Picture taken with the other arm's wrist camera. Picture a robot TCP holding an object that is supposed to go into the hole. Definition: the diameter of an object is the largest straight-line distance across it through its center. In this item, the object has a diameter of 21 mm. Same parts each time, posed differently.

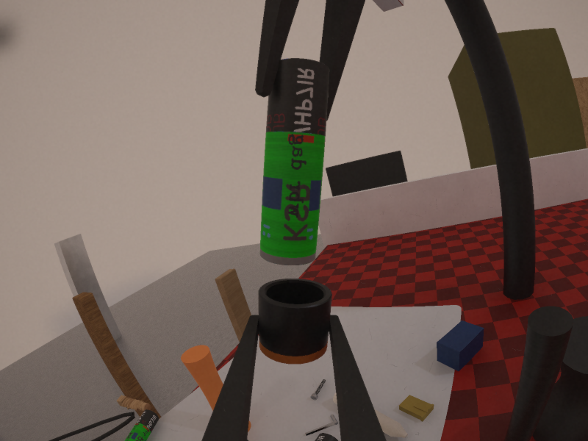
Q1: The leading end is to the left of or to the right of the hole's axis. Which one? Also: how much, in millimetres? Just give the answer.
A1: 3 mm left
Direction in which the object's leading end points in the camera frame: [-0.07, 0.97, 0.22]

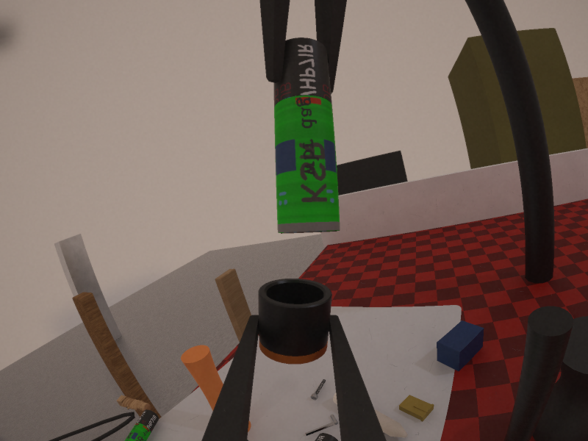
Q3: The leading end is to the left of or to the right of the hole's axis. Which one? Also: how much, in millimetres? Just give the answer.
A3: 4 mm right
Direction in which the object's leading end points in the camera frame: [0.04, 1.00, -0.04]

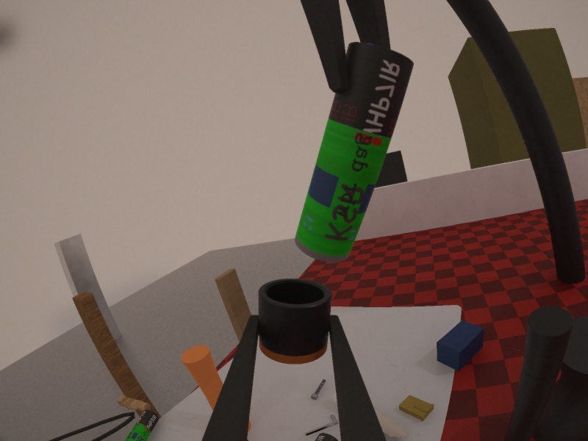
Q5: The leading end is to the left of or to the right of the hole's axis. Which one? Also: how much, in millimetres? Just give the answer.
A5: 9 mm right
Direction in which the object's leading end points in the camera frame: [-0.24, 0.87, 0.43]
